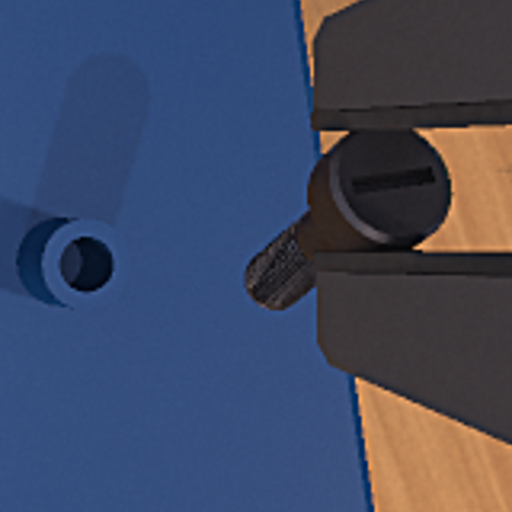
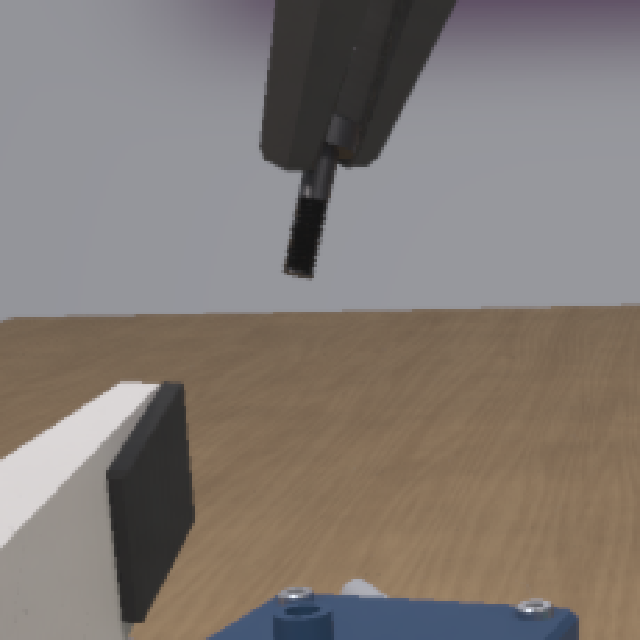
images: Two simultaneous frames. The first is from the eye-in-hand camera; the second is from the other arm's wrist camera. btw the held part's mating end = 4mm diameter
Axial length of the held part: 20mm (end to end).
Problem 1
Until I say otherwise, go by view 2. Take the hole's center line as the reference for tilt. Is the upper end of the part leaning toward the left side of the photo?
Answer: No
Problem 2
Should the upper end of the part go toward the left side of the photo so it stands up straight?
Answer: Yes
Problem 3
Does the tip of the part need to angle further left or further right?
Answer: Further right
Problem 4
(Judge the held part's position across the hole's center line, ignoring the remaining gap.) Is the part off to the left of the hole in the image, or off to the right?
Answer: It's off to the right.
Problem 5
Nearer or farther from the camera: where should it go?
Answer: farther
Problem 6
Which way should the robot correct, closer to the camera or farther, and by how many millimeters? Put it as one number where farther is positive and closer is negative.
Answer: +1.3 mm
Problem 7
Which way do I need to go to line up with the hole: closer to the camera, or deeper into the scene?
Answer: Deeper into the scene.
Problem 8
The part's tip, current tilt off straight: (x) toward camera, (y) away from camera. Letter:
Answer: x
